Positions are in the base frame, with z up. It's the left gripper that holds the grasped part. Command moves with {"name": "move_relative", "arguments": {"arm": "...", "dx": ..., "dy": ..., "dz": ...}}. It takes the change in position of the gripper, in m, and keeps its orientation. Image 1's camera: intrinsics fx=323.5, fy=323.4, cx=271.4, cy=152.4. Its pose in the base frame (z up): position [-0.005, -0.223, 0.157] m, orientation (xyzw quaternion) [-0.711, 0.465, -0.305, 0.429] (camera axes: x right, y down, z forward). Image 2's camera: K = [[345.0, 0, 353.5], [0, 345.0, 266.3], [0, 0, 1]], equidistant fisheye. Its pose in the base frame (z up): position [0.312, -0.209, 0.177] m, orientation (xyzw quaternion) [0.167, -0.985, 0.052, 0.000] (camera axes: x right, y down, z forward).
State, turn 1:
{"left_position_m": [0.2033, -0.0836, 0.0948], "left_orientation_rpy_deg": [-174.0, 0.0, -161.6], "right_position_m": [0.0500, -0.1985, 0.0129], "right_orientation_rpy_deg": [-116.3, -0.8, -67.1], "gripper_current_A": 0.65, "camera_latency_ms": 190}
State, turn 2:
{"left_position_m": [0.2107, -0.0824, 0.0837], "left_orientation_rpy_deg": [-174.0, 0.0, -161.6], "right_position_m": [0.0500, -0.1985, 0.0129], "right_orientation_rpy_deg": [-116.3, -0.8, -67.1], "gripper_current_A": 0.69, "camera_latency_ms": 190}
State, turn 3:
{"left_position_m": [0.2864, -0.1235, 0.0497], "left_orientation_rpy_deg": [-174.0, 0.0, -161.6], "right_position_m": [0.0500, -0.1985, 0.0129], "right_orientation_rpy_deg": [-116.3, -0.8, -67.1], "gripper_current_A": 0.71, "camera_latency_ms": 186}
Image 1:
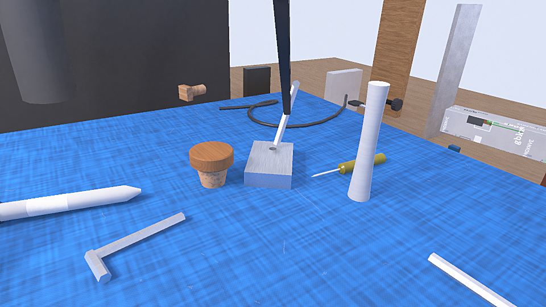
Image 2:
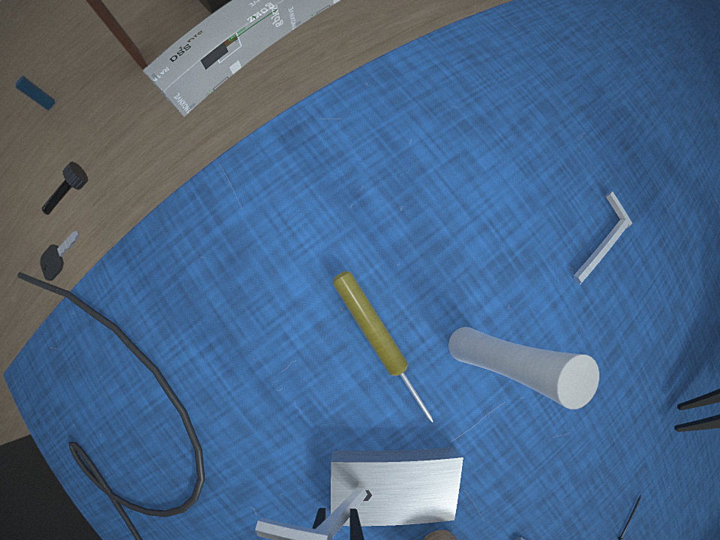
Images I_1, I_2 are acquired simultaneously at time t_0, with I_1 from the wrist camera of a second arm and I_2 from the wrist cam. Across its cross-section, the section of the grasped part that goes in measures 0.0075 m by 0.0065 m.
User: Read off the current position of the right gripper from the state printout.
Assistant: [0.0500, -0.1985, 0.0129]
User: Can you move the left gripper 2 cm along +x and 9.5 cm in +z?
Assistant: {"name": "move_relative", "arguments": {"arm": "left", "dx": 0.0200, "dy": 0.0000, "dz": 0.0950}}
